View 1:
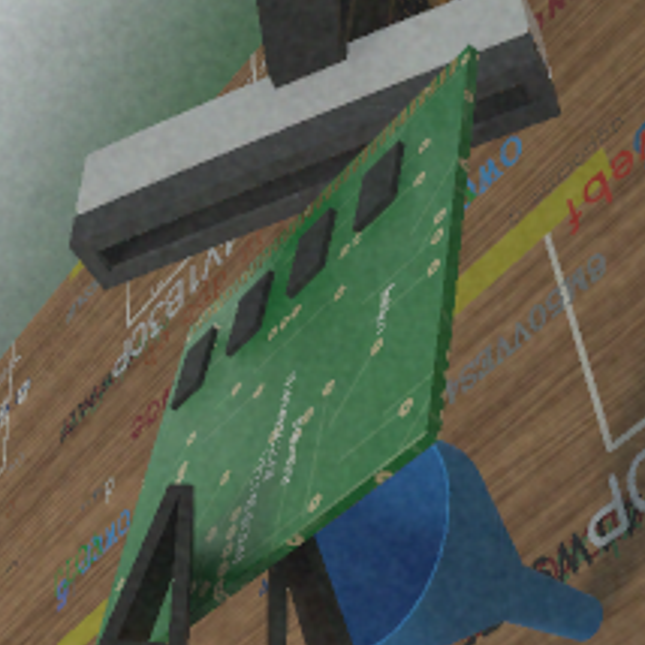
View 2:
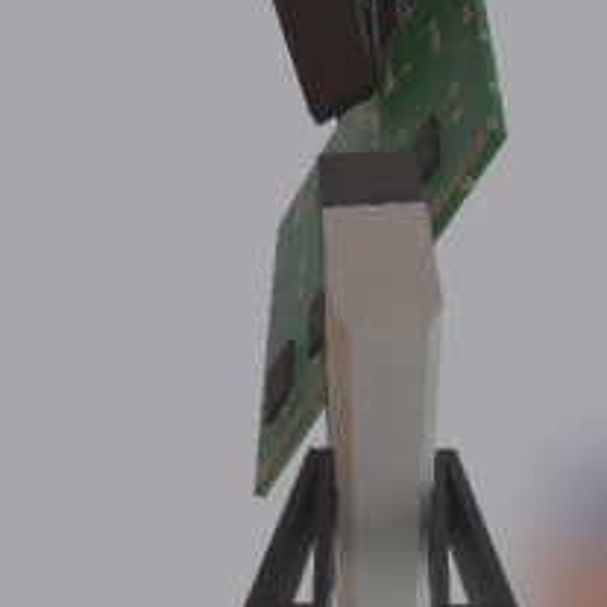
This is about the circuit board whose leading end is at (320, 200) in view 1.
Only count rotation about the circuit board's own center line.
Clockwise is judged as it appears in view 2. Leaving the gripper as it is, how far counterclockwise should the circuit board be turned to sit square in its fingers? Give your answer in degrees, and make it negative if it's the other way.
-32

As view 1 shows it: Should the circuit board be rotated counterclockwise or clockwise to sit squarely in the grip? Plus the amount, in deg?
Counterclockwise, 32°

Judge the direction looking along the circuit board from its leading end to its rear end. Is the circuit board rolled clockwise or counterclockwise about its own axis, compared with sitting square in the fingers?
Counterclockwise

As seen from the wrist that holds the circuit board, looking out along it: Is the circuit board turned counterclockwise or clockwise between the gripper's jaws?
Clockwise
